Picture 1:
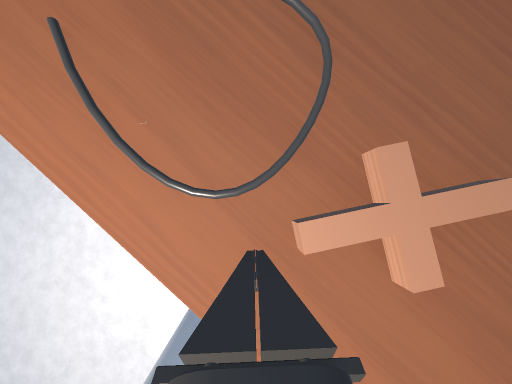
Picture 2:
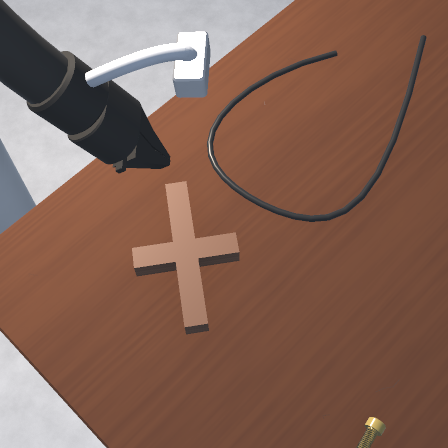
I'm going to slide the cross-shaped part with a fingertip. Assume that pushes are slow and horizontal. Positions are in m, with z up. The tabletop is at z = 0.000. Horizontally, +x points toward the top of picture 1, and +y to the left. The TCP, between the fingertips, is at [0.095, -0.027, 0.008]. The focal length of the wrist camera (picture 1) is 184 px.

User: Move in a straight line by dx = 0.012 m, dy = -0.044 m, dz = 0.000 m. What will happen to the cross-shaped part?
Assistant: It slides along with almost no turn.

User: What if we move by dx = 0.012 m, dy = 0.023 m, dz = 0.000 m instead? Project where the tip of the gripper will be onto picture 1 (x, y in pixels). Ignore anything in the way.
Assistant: [223, 237]

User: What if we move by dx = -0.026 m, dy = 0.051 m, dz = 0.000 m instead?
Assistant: [182, 293]

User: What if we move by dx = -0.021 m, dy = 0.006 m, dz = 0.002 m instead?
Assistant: [246, 286]

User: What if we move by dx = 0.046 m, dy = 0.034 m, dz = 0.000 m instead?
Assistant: [207, 190]
